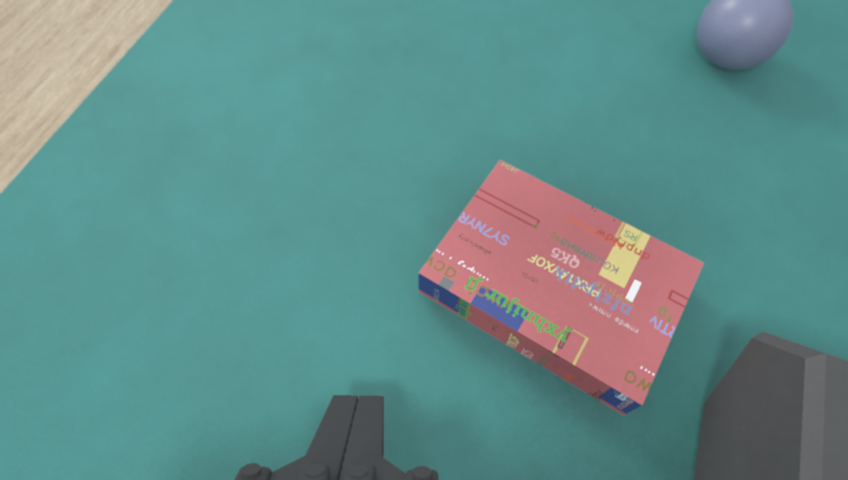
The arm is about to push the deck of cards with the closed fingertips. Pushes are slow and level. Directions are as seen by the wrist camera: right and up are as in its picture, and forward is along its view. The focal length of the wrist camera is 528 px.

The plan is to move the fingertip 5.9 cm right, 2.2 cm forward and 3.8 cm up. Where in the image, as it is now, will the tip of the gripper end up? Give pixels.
(529, 298)

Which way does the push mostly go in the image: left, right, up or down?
right

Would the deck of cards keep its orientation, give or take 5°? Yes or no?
Yes

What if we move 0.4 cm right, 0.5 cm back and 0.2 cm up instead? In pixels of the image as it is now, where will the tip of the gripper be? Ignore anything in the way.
(369, 423)

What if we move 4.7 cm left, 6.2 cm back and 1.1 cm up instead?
(86, 478)
